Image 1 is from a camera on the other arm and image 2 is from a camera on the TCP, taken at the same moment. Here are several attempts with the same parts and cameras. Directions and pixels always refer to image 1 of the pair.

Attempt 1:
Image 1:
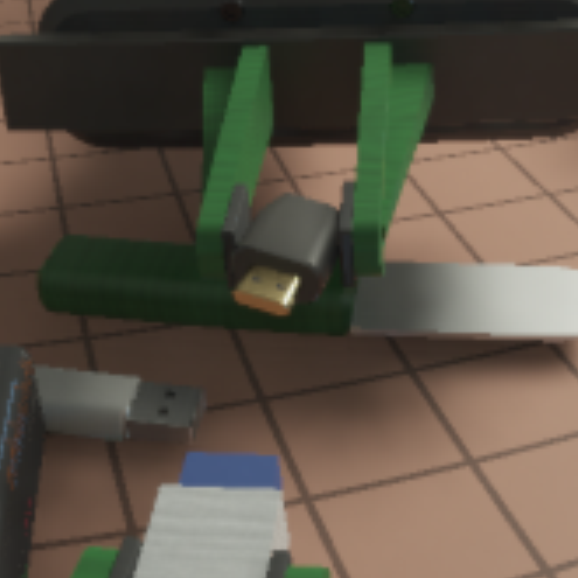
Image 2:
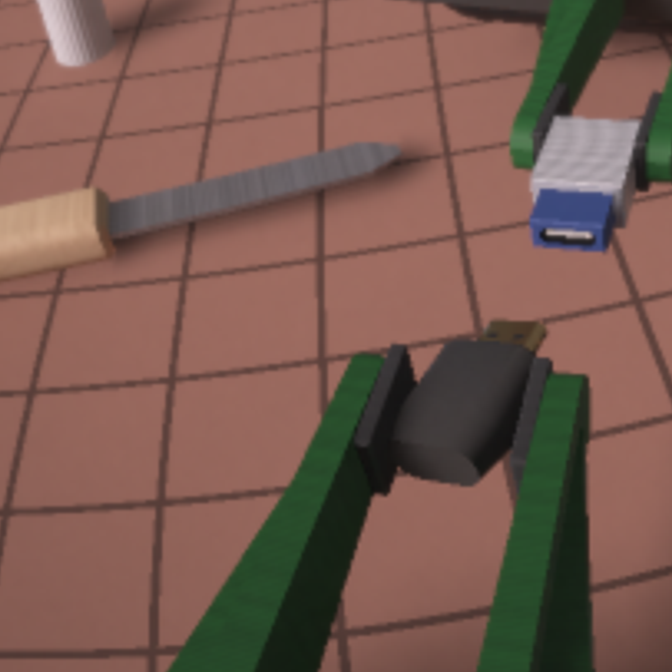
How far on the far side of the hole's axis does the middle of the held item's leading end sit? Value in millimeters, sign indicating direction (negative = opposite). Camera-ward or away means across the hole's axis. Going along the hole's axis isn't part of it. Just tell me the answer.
-6.7

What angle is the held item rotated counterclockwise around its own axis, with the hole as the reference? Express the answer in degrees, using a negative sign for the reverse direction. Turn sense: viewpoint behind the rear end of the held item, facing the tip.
13

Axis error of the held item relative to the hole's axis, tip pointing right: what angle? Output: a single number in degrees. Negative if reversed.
-9

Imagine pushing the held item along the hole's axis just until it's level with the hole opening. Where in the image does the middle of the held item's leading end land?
(229, 425)

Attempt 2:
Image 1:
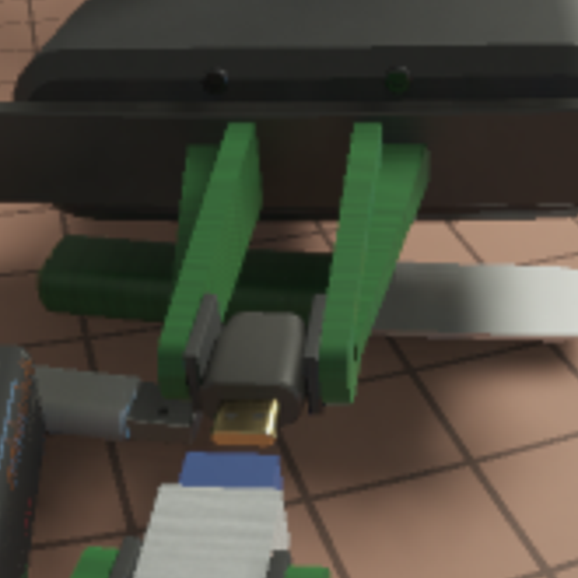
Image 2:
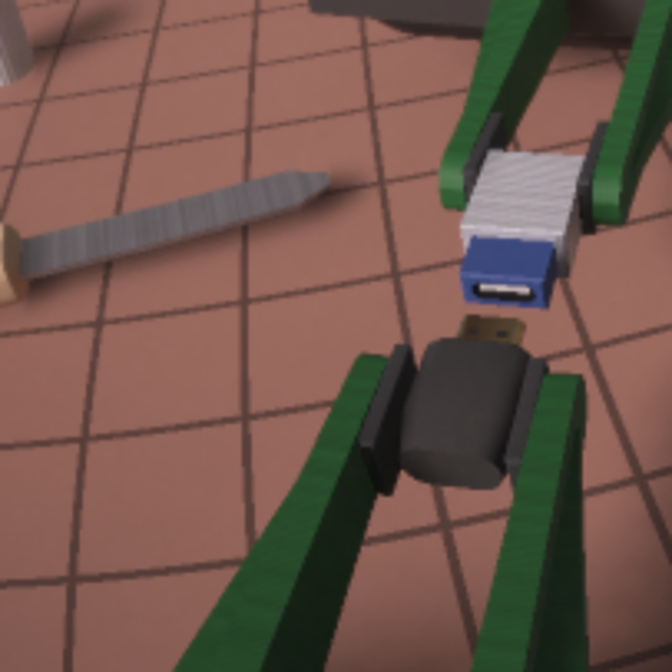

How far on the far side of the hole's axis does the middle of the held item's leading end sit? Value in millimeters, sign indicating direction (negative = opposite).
0.0

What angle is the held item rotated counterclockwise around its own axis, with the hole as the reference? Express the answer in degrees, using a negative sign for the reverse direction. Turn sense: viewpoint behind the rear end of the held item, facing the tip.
0

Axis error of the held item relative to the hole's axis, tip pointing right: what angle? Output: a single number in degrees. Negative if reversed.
0

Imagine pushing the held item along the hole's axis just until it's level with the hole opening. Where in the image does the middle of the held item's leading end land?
(235, 468)

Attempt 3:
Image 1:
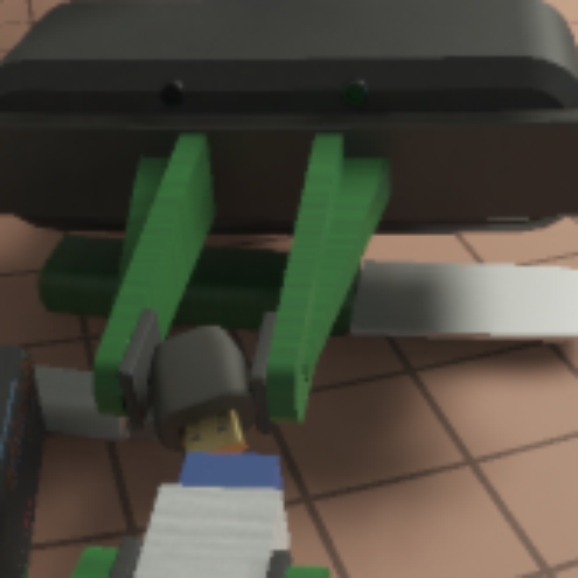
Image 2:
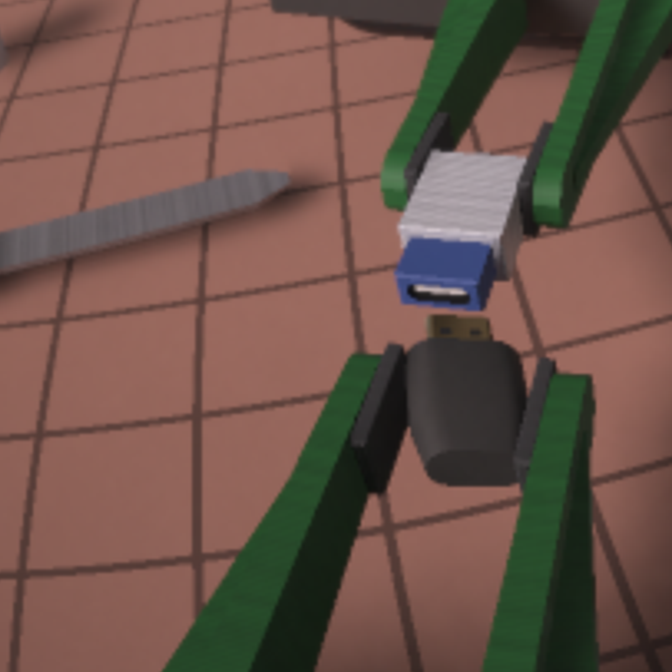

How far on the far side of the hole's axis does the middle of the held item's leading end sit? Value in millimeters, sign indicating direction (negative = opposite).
2.0

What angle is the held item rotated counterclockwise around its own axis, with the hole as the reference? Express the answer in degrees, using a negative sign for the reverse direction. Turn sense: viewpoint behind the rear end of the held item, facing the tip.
-14

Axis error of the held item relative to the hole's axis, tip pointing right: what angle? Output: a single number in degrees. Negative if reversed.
17

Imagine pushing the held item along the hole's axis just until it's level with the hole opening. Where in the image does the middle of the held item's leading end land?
(211, 473)

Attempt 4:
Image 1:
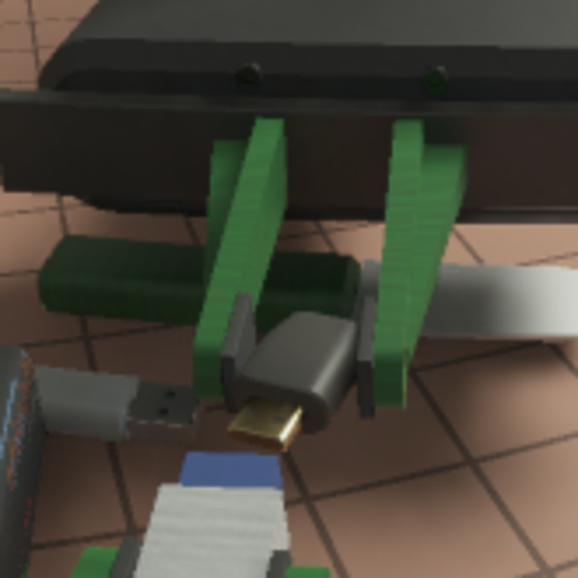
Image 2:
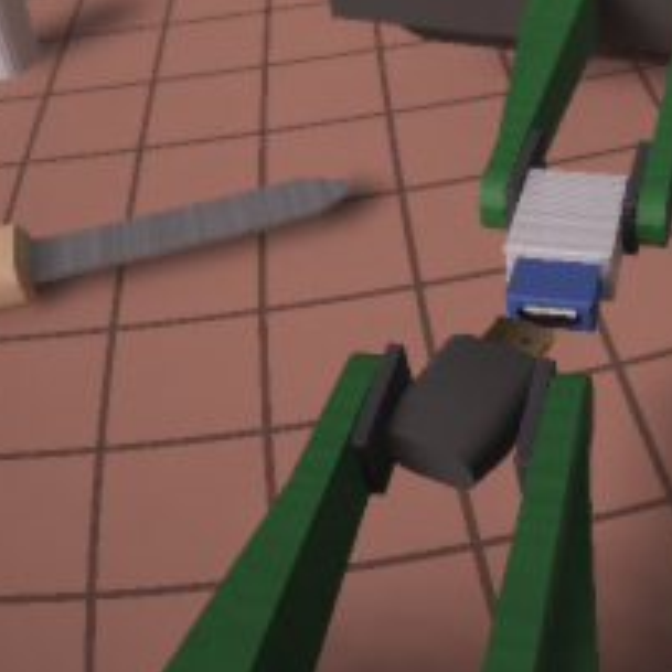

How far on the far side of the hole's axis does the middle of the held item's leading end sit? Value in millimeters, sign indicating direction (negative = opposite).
-1.9

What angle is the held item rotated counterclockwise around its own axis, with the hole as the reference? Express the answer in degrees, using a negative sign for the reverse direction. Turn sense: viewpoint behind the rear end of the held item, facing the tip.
2

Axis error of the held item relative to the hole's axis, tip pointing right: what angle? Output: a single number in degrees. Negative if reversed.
-15

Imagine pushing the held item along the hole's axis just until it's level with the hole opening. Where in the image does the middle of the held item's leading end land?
(251, 460)

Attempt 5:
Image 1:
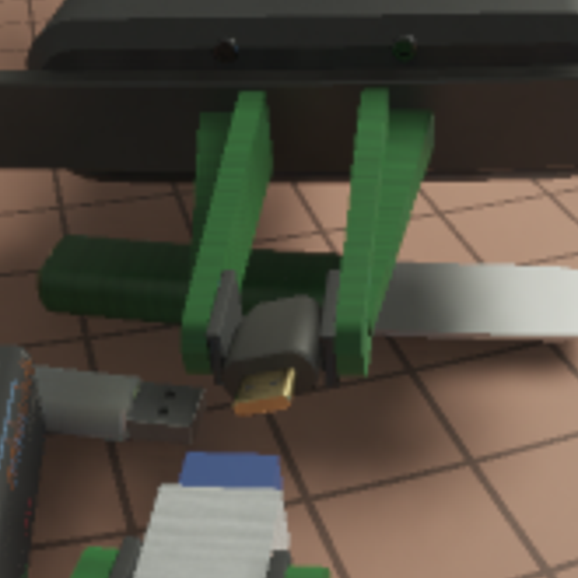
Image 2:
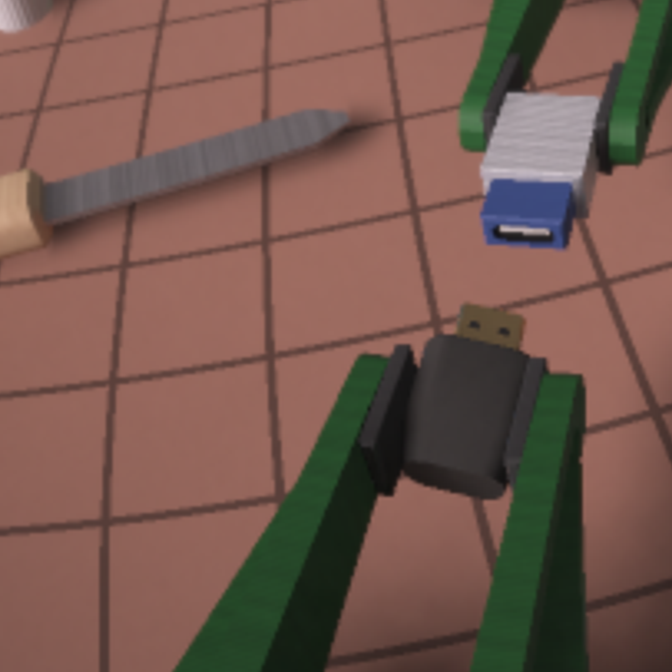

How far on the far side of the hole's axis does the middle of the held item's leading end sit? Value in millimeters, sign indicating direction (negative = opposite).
0.5

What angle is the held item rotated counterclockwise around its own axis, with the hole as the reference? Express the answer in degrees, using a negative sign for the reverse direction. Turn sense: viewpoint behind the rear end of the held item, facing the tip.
-13

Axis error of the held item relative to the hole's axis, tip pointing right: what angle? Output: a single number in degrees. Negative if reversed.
-2

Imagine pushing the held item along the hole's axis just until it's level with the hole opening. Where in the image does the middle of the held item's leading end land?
(246, 473)
